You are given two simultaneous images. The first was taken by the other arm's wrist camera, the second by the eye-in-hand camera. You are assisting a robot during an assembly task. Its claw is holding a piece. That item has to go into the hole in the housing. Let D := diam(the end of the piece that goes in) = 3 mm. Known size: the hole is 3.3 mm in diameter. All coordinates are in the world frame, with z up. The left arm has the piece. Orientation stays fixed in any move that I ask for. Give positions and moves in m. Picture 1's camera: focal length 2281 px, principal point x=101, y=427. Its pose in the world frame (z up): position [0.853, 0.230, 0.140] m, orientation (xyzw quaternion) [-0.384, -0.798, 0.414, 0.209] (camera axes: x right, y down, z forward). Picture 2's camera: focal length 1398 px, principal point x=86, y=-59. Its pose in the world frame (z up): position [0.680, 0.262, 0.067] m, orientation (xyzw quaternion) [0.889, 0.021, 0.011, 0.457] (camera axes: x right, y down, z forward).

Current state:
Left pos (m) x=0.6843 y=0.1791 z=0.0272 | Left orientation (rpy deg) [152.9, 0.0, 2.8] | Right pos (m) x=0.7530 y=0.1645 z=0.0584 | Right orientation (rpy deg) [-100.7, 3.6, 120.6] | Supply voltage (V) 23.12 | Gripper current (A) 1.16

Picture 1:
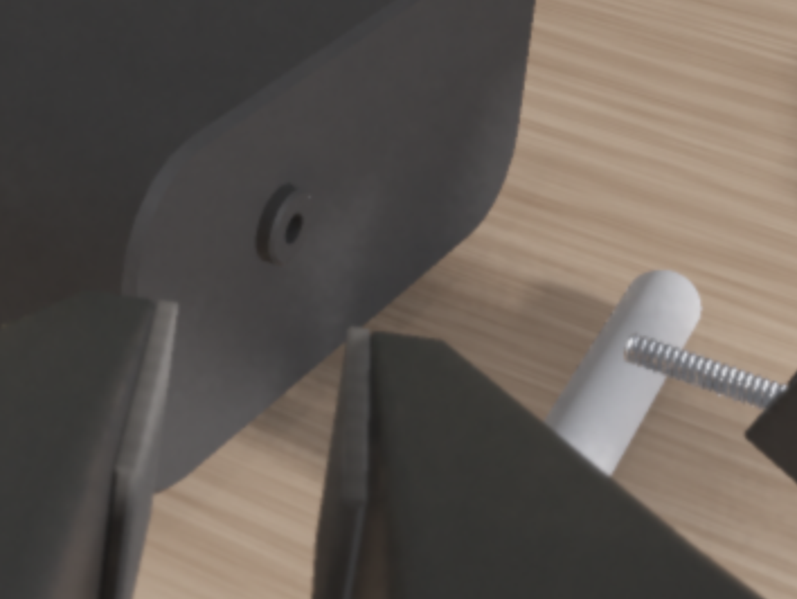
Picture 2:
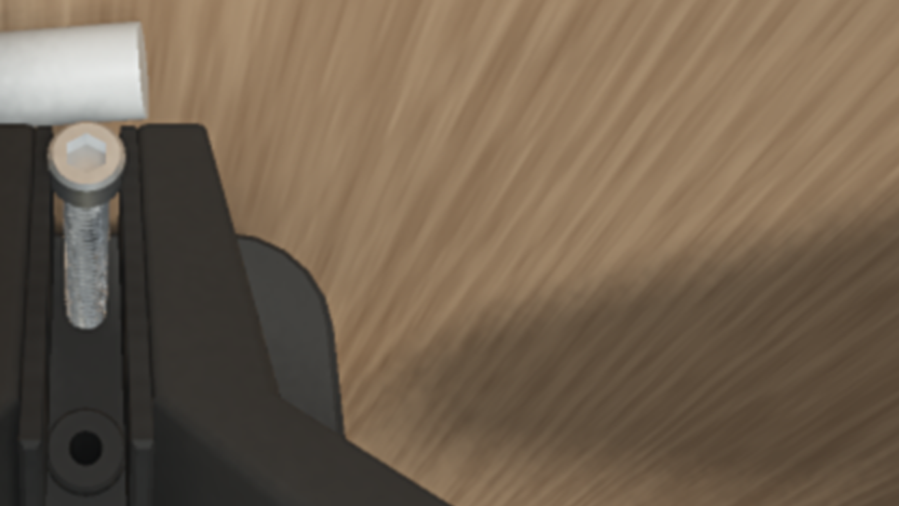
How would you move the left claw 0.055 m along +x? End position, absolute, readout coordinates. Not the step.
x=0.7393 y=0.1791 z=0.0272
